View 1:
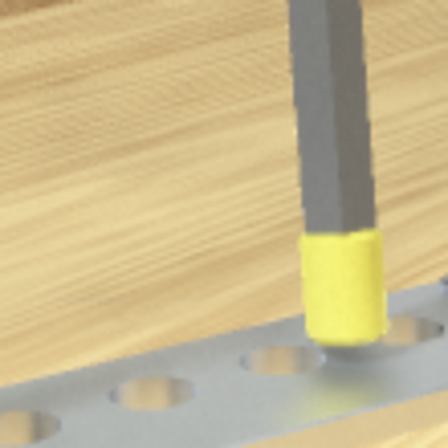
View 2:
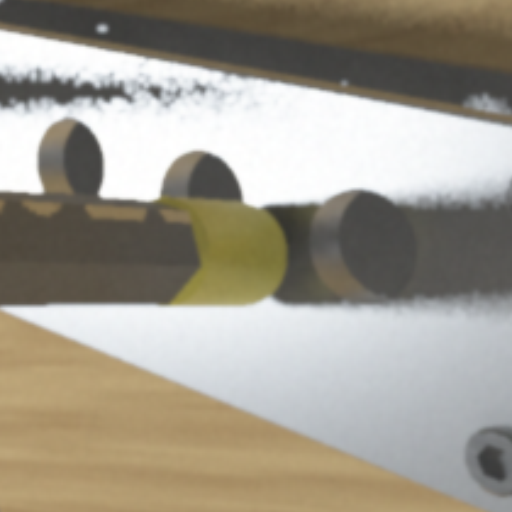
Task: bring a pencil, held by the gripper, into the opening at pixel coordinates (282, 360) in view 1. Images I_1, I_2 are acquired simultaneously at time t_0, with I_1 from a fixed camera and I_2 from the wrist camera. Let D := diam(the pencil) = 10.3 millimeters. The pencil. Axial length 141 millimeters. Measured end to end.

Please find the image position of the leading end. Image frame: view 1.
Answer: (348, 339)
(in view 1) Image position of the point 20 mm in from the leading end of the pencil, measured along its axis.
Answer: (336, 181)
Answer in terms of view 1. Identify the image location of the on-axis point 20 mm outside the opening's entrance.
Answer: (278, 206)
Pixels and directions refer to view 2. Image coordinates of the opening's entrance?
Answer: (200, 201)
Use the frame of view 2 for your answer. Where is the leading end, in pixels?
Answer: (245, 254)
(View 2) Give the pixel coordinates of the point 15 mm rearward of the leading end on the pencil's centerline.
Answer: (149, 251)
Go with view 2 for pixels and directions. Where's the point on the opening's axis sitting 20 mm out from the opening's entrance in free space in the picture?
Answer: (63, 218)
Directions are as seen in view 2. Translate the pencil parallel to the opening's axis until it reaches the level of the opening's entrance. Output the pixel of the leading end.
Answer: (258, 252)
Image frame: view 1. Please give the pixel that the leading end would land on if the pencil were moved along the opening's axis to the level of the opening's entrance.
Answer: (348, 354)
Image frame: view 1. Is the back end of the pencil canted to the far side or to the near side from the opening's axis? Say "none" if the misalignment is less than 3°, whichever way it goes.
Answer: far side
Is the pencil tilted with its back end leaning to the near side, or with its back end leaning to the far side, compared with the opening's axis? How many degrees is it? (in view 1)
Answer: 7° to the far side
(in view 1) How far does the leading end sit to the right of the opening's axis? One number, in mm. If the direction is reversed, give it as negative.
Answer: 8.2
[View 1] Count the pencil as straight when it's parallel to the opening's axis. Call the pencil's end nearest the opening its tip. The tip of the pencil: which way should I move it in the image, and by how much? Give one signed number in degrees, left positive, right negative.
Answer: 3°
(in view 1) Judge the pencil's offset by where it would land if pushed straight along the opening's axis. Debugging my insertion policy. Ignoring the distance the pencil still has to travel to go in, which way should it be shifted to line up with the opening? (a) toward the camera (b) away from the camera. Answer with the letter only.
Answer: a
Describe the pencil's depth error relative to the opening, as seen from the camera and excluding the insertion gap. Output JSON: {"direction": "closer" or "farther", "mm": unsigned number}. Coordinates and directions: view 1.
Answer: {"direction": "farther", "mm": 1.3}
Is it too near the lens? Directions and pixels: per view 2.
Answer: Yes
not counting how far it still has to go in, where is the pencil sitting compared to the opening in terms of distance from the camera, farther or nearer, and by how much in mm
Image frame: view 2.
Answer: nearer, 5.9 mm
